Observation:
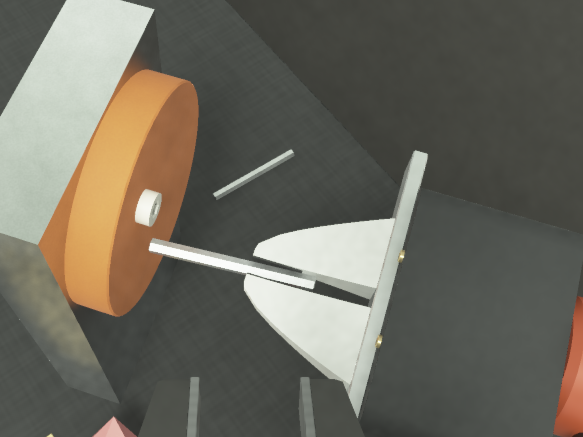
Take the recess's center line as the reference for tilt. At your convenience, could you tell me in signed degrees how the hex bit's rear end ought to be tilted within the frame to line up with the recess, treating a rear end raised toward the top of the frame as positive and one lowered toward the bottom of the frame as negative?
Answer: -4°
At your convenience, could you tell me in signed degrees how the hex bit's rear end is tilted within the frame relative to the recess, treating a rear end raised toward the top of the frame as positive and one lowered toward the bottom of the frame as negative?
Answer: +4°
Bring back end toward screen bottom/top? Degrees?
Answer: Toward screen bottom, 4°
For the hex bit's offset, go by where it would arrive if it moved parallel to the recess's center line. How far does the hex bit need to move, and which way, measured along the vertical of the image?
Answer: 14.1 mm toward the top
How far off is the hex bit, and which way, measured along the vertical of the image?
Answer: 14.1 mm toward the bottom
